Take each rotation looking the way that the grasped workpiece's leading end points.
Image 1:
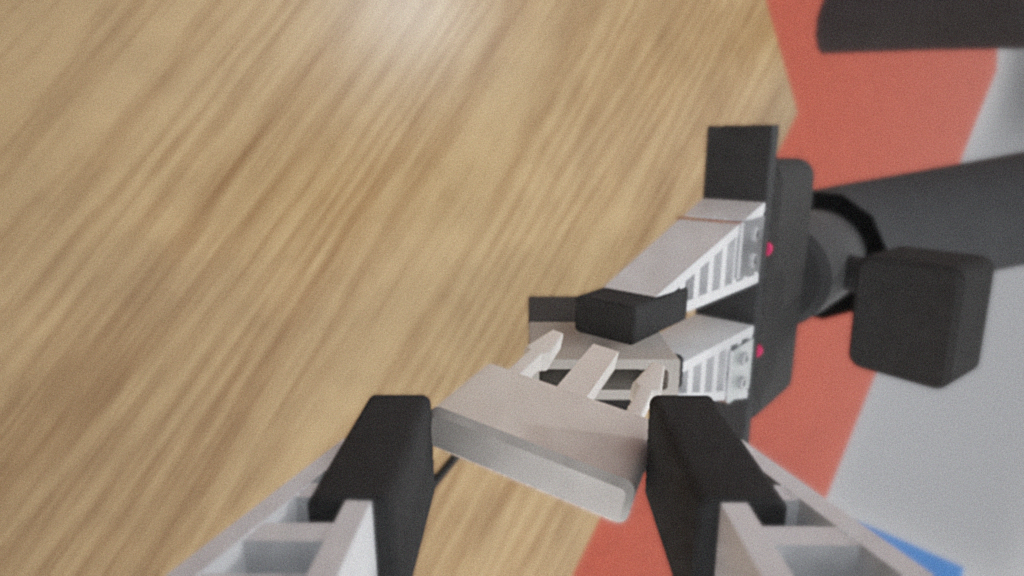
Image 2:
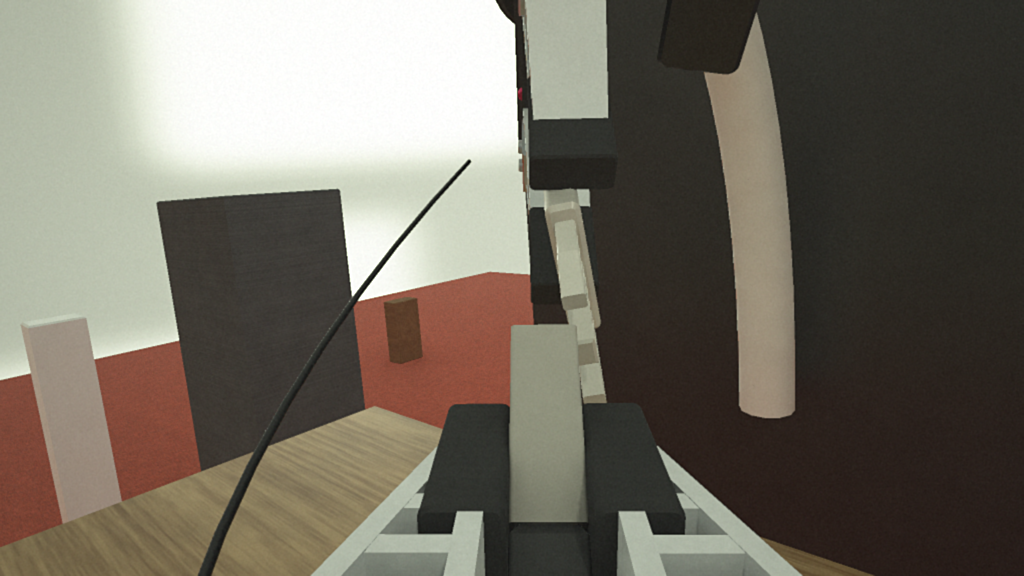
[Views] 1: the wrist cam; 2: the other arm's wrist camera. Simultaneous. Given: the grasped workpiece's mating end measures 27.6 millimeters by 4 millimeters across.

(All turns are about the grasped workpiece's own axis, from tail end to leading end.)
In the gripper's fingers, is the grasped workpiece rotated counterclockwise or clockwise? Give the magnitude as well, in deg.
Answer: clockwise, 11 degrees
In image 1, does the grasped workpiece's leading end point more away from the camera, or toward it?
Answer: away
